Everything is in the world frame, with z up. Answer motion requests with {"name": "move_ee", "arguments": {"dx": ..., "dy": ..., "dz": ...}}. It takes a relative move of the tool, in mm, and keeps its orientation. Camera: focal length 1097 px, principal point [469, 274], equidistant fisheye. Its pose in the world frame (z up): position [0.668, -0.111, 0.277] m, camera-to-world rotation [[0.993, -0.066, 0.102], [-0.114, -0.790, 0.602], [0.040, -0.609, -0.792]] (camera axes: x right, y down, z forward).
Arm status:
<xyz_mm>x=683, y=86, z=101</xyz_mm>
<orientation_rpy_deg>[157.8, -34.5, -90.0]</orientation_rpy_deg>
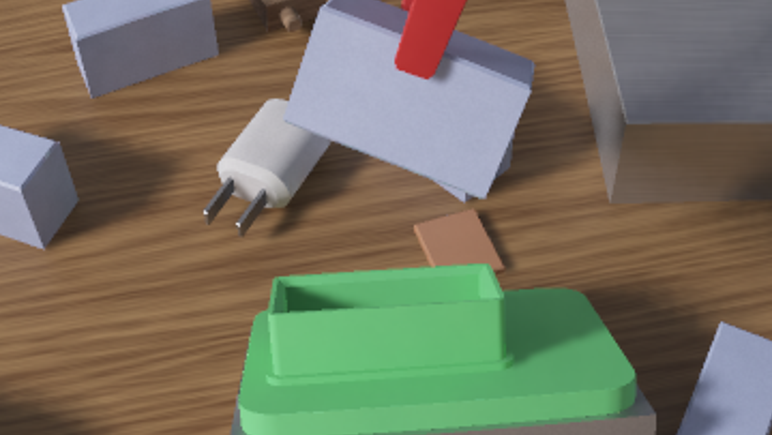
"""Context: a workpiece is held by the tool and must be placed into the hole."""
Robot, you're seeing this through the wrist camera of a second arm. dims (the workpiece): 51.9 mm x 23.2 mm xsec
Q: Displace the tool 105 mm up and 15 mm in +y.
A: {"name": "move_ee", "arguments": {"dx": 0, "dy": 15, "dz": 105}}
